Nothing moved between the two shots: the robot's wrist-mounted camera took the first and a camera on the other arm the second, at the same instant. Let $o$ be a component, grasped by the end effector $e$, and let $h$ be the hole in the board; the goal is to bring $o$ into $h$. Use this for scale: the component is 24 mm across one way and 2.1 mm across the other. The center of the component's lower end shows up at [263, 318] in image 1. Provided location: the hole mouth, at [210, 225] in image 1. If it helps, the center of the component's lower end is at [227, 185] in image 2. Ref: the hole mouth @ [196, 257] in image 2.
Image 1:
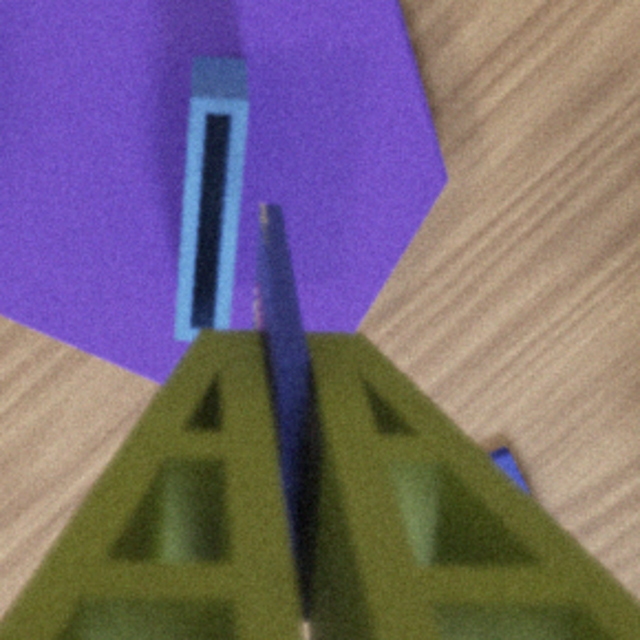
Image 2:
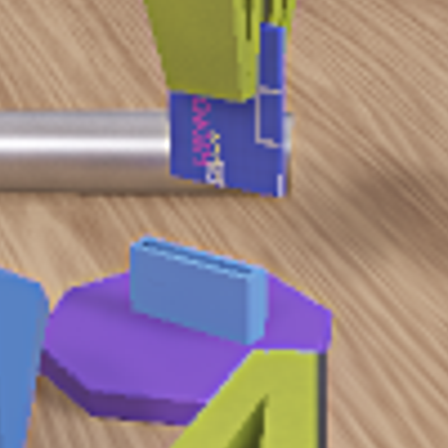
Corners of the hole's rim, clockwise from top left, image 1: [205, 112], [232, 114], [214, 330], [189, 328]
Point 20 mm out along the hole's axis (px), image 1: [209, 312]
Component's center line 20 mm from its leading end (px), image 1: [276, 420]
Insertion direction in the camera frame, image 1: [0.00, -0.45, 0.90]
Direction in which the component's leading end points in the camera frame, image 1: [-0.02, -0.42, 0.91]
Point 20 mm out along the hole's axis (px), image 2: [194, 159]
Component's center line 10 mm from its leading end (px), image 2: [226, 134]
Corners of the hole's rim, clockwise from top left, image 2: [139, 244], [148, 240], [254, 269], [246, 275]
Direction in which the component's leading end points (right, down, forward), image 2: [-0.01, 0.91, 0.42]
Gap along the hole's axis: 13.6 mm
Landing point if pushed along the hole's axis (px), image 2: [227, 251]
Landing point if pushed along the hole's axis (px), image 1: [260, 258]
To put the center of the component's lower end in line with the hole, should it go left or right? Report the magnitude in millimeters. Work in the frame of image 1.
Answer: 5.1 mm left
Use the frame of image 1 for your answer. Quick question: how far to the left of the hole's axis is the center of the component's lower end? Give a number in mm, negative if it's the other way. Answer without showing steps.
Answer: -5.1
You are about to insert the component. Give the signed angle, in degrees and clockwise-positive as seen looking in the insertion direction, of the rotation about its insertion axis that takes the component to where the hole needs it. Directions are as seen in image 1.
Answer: +2°
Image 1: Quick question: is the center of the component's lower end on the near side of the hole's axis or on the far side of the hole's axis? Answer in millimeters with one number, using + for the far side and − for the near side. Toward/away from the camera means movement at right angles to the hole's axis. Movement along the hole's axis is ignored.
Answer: 4.1
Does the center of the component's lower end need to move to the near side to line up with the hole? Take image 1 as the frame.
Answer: Yes
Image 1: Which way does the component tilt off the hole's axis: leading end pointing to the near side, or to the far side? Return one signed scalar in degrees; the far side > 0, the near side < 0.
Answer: 2
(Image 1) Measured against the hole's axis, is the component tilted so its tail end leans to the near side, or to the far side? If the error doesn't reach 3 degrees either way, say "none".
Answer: none
